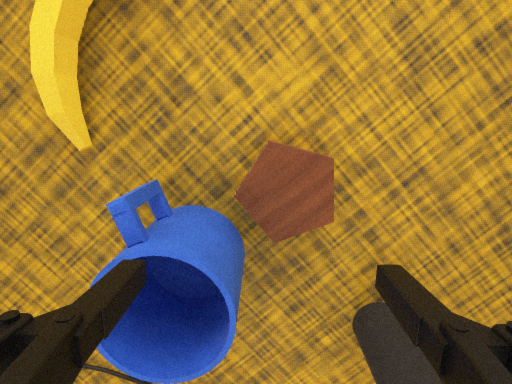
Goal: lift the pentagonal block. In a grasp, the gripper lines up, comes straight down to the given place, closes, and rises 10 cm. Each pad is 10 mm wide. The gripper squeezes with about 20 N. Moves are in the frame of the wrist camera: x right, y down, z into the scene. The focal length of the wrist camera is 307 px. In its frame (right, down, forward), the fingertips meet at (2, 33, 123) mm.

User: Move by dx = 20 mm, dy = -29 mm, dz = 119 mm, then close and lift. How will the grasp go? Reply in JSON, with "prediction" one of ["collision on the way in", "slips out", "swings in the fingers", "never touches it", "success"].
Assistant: {"prediction": "success"}

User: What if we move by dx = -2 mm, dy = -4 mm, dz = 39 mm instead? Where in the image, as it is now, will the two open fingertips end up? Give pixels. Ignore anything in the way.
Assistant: (169, 245) and (343, 248)

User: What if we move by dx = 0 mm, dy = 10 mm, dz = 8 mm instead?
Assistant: (152, 288) and (368, 293)

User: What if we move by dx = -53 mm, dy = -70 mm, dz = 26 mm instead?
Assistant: (55, 114) and (244, 116)

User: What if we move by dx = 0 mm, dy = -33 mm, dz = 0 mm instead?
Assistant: (146, 188) and (376, 191)
